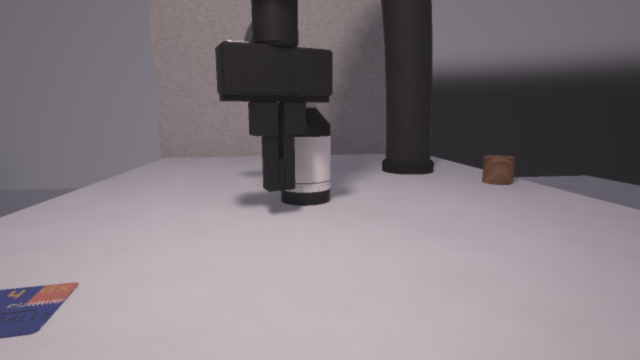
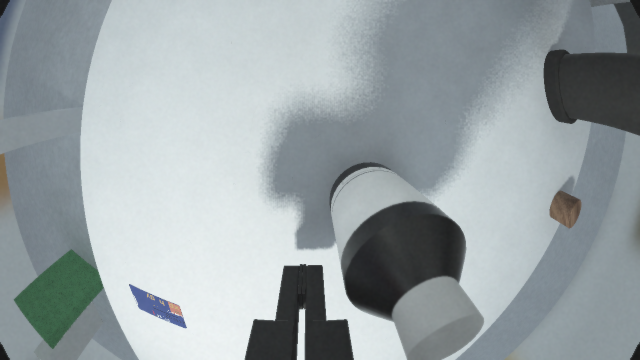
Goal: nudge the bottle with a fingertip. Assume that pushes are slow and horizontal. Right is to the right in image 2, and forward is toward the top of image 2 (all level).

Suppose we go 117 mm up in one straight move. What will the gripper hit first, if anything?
Nothing
